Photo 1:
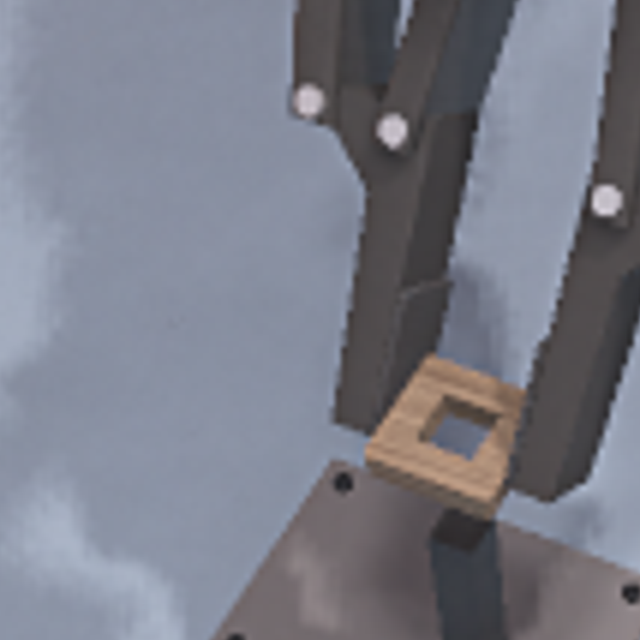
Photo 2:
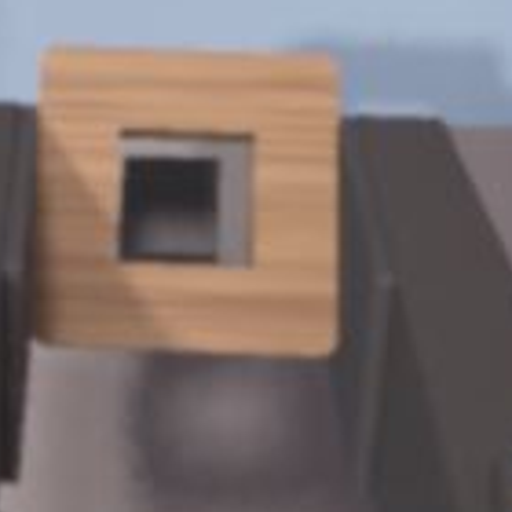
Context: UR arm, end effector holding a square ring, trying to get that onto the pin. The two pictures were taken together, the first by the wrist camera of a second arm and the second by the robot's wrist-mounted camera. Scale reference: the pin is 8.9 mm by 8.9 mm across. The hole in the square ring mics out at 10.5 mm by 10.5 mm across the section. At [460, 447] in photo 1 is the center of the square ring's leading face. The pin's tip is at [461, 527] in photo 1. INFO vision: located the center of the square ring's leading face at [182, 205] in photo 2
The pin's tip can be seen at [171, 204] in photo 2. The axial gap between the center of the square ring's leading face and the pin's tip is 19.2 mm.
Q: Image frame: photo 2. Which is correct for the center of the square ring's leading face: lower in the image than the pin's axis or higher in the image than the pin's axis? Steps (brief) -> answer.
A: Bottom at [182, 205], pin at [171, 204]
Gap along the axis ≈ 19.2 mm
Pushed straight on, it lands at [172, 233]
Its miss has a component of 29.1 px toward the bottom of the picture
Scale that way ≈ 10.96 px/mm
Offset = 29.1 / 10.96 = 2.7 mm
Answer: Lower
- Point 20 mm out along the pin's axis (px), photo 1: [453, 456]
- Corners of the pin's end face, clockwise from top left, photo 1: [450, 499], [496, 516], [473, 555], [427, 537]
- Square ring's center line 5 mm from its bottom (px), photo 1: [458, 428]
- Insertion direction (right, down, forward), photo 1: [0.02, 0.54, 0.84]
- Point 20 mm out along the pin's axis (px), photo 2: [181, 171]
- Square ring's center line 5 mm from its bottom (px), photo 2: [185, 197]
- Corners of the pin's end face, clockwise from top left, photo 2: [123, 154], [220, 157], [219, 254], [121, 251]
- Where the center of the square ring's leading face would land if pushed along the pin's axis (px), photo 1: [468, 515]
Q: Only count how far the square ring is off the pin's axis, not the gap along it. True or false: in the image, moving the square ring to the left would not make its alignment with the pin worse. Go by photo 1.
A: True
